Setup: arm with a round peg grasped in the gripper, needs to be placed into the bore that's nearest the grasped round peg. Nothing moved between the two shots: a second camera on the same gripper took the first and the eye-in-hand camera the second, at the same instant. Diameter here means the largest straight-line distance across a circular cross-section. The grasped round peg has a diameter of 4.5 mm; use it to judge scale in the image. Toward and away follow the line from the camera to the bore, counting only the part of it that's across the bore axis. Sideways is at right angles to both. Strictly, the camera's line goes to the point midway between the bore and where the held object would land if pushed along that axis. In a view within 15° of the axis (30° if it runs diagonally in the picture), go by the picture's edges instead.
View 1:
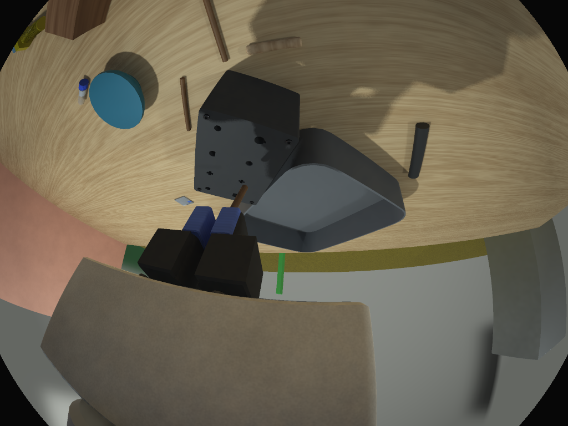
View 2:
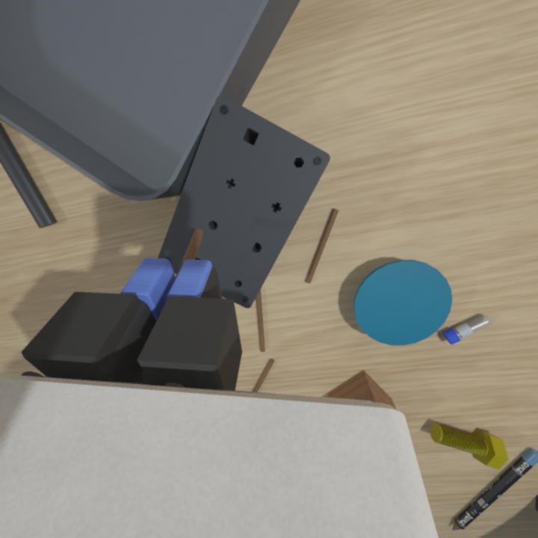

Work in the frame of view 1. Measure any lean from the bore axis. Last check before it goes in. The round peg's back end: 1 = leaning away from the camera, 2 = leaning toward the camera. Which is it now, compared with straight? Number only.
2

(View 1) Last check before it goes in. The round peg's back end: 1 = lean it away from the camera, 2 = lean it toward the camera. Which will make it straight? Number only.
1

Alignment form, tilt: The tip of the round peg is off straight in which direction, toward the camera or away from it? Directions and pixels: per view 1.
The tip is off straight by 16° away from the camera.

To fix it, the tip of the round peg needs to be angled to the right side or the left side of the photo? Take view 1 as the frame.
It needs to be angled to the left side.

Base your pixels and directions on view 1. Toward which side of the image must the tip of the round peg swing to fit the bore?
Left
